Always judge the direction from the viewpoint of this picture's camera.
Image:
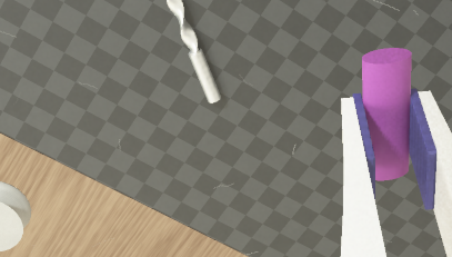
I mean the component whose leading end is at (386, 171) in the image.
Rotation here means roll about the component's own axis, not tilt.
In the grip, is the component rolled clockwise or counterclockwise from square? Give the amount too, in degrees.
counterclockwise, 7°
